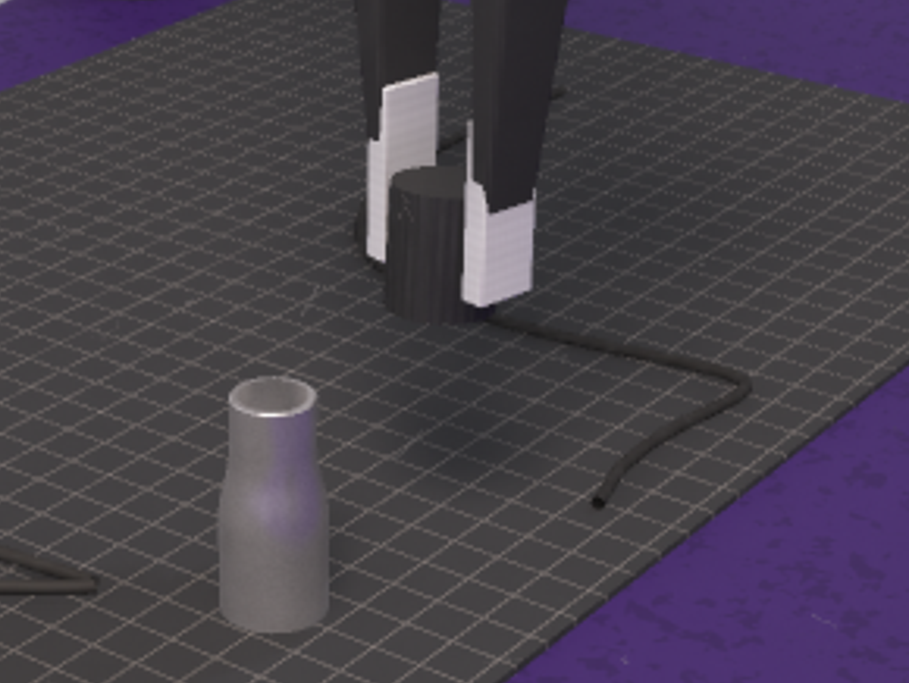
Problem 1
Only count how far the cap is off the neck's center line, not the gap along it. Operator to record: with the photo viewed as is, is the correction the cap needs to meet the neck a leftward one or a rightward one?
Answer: Leftward

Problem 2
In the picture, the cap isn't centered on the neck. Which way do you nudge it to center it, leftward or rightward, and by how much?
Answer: Leftward, 34.1 mm

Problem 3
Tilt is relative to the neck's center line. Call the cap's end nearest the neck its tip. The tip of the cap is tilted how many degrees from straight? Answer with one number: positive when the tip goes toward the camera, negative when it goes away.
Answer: +5°

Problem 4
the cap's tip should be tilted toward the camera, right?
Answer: no

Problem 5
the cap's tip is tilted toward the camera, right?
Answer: yes

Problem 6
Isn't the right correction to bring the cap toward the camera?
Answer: Yes

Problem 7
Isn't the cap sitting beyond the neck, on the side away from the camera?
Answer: Yes

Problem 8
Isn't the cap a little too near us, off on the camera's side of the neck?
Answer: No

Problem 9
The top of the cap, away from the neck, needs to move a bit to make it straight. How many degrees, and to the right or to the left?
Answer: 2° to the left

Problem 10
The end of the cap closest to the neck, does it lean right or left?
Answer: It leans left.
